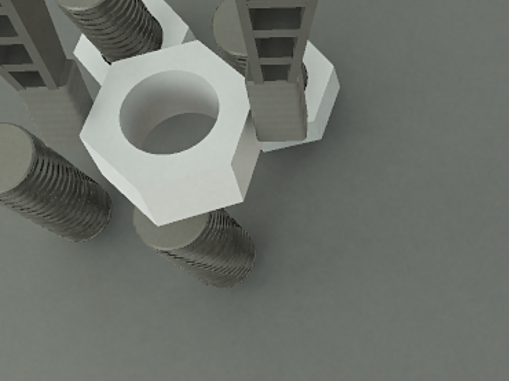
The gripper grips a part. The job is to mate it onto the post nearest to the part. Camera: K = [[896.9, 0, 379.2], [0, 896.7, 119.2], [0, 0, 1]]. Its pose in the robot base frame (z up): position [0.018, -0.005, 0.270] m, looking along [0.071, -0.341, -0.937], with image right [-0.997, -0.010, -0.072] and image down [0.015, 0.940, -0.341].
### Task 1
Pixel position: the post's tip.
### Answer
(170,211)
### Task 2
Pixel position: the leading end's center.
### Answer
(186,152)
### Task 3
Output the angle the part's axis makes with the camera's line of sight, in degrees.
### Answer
32 degrees
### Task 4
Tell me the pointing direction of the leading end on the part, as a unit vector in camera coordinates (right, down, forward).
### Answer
[0.02, 0.52, 0.85]
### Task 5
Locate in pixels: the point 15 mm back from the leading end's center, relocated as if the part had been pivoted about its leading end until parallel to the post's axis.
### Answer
(166,129)
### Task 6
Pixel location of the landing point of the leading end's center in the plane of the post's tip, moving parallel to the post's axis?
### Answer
(213,181)
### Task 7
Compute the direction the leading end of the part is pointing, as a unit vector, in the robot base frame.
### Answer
[0.05, 0.20, -0.98]
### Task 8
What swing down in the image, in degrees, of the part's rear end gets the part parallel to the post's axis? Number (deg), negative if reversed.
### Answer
11
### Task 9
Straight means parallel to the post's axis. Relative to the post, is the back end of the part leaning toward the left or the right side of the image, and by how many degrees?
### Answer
Toward the right side, 3 degrees
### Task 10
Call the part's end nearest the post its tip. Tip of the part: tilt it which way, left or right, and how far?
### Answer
3° to the right
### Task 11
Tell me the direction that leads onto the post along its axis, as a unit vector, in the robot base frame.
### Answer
[0.00, 0.00, -1.00]
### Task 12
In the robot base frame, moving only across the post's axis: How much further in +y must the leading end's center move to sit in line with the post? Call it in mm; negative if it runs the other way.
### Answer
7
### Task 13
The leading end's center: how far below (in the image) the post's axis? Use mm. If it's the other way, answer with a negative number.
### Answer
-7
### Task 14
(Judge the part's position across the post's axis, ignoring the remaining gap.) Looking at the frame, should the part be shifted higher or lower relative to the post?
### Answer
Lower
